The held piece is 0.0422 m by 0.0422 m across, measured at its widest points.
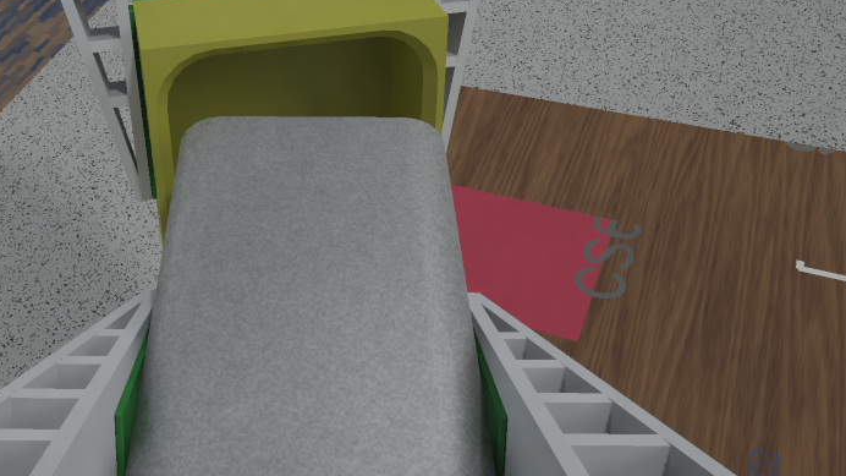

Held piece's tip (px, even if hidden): (312,209)
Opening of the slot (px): (302,166)
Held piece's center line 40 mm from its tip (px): (310,421)
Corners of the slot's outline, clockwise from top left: (163,66), (429,35), (418,249), (186,285)
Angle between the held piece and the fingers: 28°
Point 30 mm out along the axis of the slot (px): (346,270)
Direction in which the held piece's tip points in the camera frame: [0.01, -0.65, 0.76]
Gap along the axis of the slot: 8.9 mm
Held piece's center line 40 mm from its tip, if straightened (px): (380,377)
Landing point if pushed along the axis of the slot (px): (300,181)
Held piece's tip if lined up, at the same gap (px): (314,193)
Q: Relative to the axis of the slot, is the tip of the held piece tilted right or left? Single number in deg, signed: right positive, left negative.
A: 16
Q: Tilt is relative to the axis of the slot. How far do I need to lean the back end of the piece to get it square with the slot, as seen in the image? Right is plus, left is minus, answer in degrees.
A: 16°
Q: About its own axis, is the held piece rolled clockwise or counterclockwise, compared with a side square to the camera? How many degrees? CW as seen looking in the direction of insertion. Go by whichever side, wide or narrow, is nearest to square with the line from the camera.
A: 0°
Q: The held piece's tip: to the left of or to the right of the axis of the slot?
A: Left
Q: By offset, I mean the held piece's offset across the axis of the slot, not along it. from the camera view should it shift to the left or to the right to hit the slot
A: to the right
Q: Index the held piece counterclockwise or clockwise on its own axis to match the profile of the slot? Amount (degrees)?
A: 0°
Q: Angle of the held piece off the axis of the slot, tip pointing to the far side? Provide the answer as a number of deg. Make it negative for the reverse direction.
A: -7
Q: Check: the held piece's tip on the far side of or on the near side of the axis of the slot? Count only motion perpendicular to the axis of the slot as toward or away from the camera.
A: Far side
